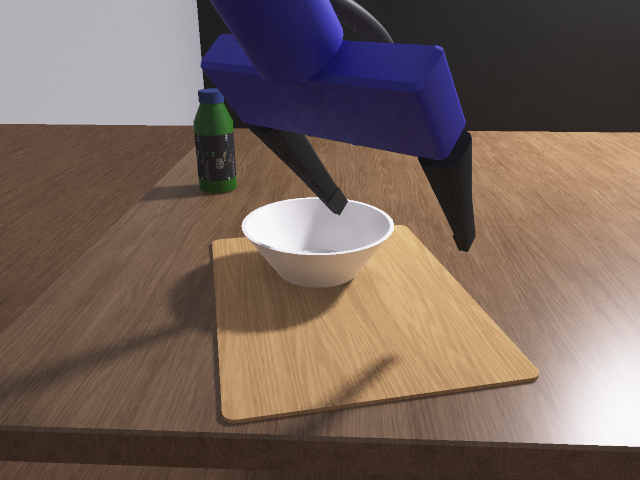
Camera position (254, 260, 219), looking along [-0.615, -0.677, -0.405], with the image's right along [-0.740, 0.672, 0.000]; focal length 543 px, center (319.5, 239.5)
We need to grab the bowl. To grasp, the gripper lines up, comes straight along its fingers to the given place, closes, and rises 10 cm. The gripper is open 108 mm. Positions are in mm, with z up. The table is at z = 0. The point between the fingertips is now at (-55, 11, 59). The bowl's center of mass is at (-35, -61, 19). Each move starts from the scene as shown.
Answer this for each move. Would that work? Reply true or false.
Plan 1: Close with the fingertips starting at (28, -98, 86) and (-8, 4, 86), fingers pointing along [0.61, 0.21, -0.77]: false
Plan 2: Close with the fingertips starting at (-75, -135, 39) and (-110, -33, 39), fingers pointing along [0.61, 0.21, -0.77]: false
